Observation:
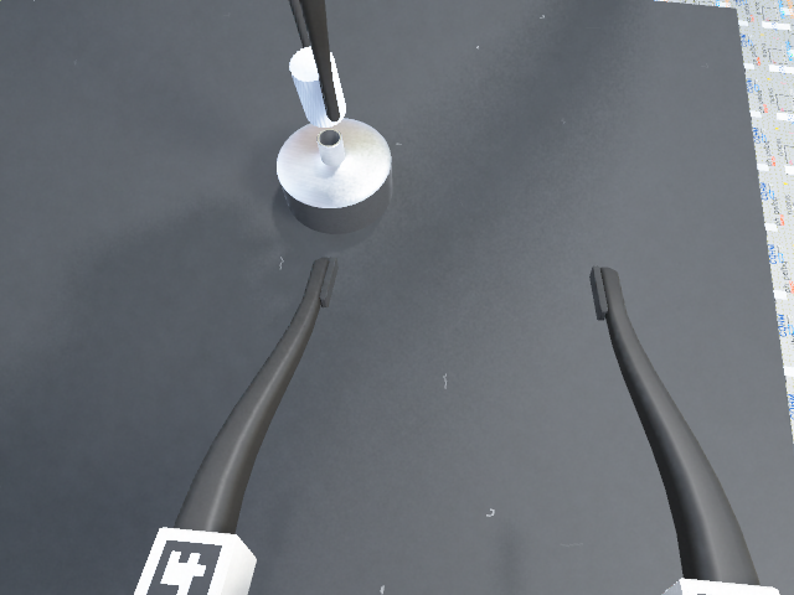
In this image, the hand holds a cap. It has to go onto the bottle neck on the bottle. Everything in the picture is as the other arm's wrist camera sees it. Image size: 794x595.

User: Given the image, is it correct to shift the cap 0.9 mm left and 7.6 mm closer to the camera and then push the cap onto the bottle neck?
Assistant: No. That move goes the wrong way. Swing the cap's tail end 4.3° right and 4.4° farther from the camera, pivoting on its leading end. Shift the cap 0.9 mm left and 7.6 mm farther from the camera. Then slide it straight on.
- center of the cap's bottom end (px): [326, 111]
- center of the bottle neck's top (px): [329, 137]
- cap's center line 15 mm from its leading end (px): [319, 87]
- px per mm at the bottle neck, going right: 2.0

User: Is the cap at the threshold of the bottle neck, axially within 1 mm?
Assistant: no
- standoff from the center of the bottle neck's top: 25.3 mm
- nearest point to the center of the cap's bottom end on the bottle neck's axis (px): [321, 99]
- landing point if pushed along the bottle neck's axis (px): [333, 148]
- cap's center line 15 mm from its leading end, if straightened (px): [321, 85]
